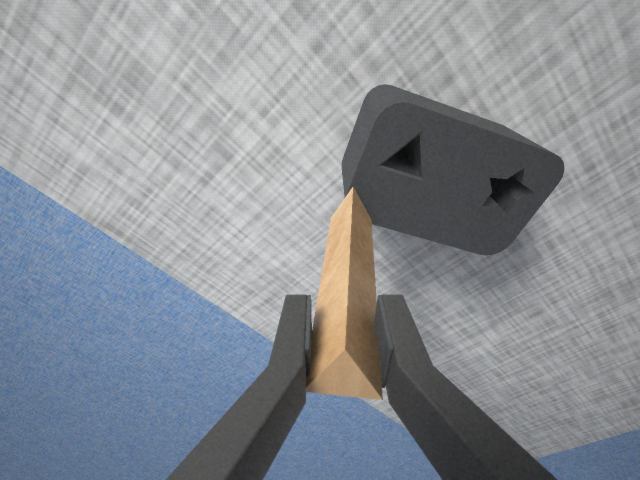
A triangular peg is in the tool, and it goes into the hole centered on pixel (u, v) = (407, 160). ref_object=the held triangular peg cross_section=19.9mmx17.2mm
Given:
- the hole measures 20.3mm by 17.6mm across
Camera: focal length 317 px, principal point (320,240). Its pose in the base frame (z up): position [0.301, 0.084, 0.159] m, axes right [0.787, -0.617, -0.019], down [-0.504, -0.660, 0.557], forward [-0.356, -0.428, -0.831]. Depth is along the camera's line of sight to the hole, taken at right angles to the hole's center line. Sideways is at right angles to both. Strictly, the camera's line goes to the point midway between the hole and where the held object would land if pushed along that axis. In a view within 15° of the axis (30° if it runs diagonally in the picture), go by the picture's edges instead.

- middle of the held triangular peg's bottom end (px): (351,208)
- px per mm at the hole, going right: 2.4
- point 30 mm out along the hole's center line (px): (425,189)
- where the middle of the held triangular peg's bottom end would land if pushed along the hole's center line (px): (351,206)
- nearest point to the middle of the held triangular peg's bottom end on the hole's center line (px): (409,162)
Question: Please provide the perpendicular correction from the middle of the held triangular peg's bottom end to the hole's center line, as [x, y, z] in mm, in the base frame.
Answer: [33.0, 3.5, 0.0]
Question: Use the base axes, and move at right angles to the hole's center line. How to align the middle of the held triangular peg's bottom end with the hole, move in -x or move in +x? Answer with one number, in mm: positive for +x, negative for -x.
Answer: 33.0
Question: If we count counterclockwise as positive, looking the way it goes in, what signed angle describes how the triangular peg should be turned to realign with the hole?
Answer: -17°
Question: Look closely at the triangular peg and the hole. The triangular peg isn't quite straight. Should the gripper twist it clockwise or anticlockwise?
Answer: clockwise
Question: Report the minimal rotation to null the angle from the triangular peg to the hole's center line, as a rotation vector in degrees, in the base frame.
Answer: [4, 3, 0]
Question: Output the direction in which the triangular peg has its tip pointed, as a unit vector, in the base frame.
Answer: [0.05, -0.08, -1.00]
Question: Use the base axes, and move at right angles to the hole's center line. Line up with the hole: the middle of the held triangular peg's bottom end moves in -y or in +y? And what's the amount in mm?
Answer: +y, 3.5 mm
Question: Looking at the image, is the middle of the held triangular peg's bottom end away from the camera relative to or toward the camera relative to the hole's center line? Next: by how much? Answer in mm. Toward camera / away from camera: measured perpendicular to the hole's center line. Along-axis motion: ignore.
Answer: away, 12.5 mm
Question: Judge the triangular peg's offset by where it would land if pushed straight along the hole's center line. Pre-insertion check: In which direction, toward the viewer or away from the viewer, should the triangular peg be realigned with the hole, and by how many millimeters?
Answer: Toward the viewer, 12.5 mm
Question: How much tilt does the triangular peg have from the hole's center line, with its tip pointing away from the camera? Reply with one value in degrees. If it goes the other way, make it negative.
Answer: 3
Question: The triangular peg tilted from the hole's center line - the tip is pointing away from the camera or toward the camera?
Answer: away
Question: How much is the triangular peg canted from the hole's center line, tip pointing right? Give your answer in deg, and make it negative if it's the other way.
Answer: 4
